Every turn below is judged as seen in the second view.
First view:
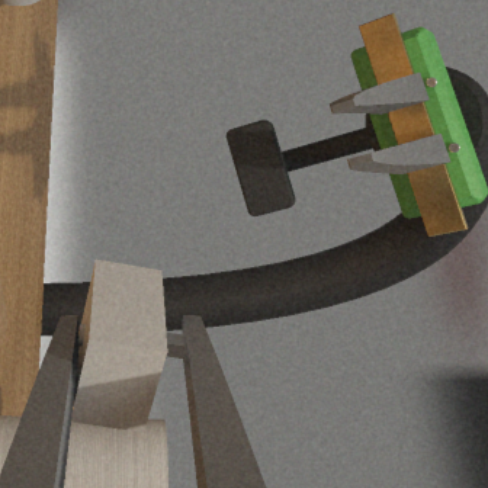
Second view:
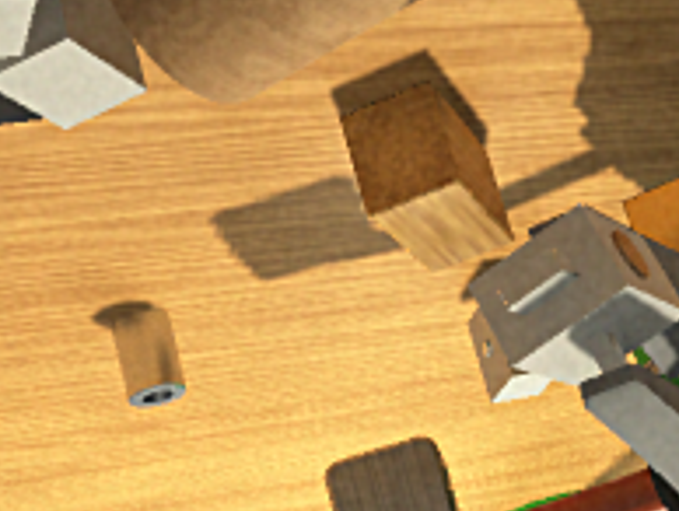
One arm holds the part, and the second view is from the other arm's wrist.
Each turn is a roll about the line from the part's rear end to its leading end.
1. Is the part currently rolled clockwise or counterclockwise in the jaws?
counterclockwise

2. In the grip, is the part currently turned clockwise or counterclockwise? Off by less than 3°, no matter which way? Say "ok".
counterclockwise
